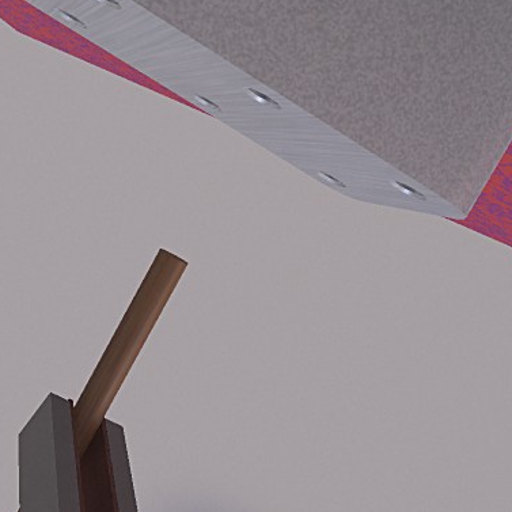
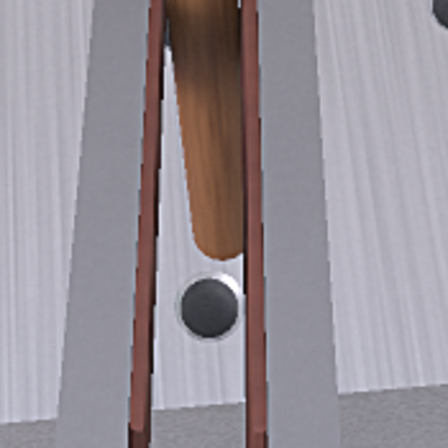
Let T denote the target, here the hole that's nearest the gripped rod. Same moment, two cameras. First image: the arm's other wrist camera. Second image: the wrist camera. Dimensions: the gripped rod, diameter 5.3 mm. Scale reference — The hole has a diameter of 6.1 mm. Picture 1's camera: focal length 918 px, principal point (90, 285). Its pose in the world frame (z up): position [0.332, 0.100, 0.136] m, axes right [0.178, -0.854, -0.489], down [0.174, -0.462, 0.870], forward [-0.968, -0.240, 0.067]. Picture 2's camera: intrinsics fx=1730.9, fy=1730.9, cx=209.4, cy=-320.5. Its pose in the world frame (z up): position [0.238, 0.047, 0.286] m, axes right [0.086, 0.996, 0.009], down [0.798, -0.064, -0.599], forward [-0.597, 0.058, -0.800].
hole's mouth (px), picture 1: (262, 98)
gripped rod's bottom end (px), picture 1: (174, 256)
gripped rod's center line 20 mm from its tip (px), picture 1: (117, 359)
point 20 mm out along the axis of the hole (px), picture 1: (202, 203)
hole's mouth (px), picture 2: (209, 306)
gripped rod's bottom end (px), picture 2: (222, 231)
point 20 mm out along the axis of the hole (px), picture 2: (211, 239)
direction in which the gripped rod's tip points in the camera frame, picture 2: [0.04, 0.66, 0.75]
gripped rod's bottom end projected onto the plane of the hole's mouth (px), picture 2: (218, 332)
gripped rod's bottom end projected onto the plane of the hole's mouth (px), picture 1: (265, 96)
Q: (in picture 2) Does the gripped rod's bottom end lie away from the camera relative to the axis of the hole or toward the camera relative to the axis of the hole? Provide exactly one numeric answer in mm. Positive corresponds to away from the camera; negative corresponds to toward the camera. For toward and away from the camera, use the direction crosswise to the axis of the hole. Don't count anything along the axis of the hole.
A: -2.7
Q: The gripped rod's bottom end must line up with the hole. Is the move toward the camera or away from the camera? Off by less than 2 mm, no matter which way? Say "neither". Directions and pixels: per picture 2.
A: away
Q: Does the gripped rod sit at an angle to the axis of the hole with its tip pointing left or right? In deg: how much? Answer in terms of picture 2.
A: 3° right
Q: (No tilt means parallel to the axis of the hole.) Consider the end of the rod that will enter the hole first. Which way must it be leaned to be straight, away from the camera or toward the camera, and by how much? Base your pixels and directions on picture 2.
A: Away from the camera, 5°
